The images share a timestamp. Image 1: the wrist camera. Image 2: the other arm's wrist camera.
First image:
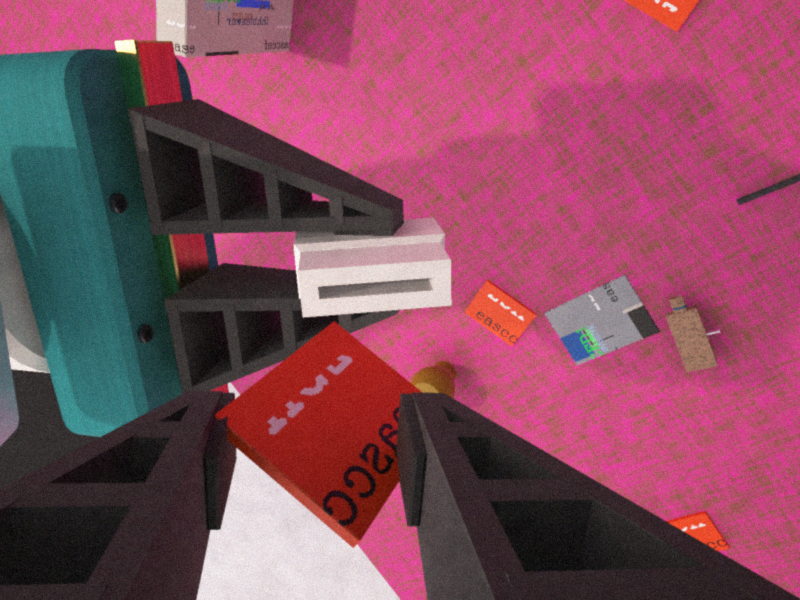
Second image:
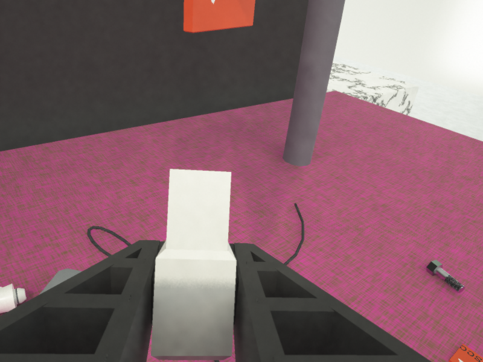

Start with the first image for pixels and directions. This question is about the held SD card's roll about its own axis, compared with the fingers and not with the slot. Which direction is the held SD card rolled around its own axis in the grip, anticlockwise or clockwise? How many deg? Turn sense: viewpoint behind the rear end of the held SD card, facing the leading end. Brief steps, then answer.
Across its leading end, its midline runs from (332, 324) to (442, 414)
Square in the fingers, that would run from (324, 351) to (453, 387)
So it's rolled about 27° clockwise
Answer: clockwise, 27°

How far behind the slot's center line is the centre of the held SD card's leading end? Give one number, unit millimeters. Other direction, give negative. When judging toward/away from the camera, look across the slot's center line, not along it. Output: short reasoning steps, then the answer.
The first image: leading end at (386, 368), slot at (376, 288)
The second image: leading end at (221, 28), slot at (200, 172)
Let g be the gap along the axis, d the offset away from the first image's camera, and s the offset to the right in the first image
s ≈ -1.2 mm
In the first image it looks 13.7 mm out along the axis: 0.35 g + 0.94 d + 0.01 s = 13.7
In the second image it looks 31.4 mm out along the axis: 1.0 g - 0.02 s = 31.4
Solving: g = 31.4 mm, d = 2.9 mm
Answer: +2.9

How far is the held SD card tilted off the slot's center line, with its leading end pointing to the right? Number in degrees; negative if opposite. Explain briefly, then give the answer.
Leading end at (386, 368)
30 mm back along its center line: (291, 472)
If it were straight, that would be at (408, 480)
The difference has a component of 115.1 px to the left
At about 7.95 px/mm, that's 115.1 / 7.95 = 14.5 mm
Its rear end leans asin(14.5 / 30) = 29° that way, so its leading end points to the right
Answer: +29

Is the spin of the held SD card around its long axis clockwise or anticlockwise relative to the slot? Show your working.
Across its leading end, its midline runs from (332, 324) to (442, 414)
Matched to the slot, that would run from (324, 358) to (454, 379)
So it's rolled about 35° clockwise
Answer: clockwise
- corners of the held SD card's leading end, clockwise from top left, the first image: (334, 320), (445, 410), (439, 417), (329, 329)
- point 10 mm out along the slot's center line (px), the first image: (380, 305)
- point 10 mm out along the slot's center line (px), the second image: (202, 126)
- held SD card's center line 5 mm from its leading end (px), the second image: (223, 3)
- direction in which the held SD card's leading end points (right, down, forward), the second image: [-0.08, 0.87, 0.48]
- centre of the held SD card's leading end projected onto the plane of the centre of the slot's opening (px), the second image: (214, 172)
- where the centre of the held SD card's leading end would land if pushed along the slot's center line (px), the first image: (373, 302)

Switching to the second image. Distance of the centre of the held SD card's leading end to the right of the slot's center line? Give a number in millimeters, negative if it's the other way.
+3.1

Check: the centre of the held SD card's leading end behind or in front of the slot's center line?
in front

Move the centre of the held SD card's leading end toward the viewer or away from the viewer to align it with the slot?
away

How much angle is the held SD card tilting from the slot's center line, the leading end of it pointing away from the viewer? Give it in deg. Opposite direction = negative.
+29

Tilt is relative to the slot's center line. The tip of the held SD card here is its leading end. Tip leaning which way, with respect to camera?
Away from the camera.
